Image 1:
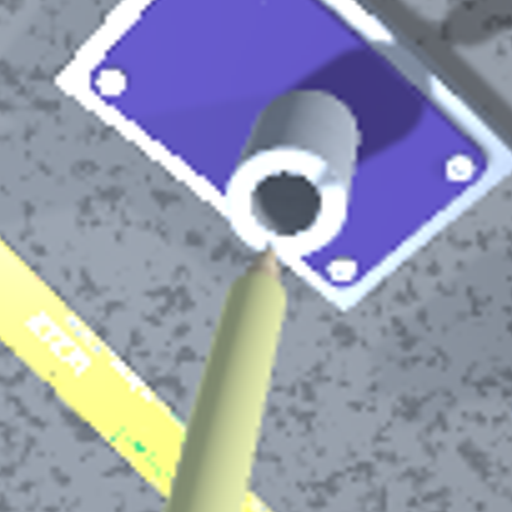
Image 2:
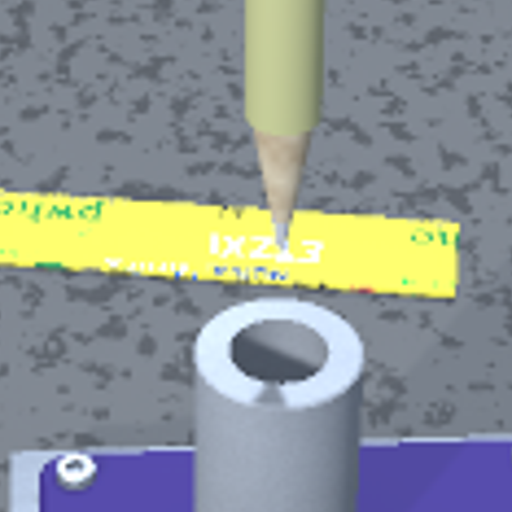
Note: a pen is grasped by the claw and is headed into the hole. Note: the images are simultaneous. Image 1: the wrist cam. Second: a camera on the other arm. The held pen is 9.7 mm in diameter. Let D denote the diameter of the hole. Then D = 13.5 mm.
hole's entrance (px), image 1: (285, 204)
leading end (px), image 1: (271, 242)
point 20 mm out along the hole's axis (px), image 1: (273, 247)
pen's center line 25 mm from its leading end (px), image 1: (253, 308)
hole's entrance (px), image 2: (278, 350)
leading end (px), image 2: (281, 249)
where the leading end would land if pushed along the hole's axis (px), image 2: (279, 346)
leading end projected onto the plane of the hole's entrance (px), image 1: (282, 206)
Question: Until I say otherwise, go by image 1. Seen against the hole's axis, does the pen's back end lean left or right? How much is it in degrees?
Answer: 0.3 deg right
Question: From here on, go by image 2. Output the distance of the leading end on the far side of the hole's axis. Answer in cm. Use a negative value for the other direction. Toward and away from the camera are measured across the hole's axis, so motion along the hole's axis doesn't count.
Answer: 0.09
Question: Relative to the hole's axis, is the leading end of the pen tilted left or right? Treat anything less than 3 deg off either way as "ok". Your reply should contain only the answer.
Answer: ok
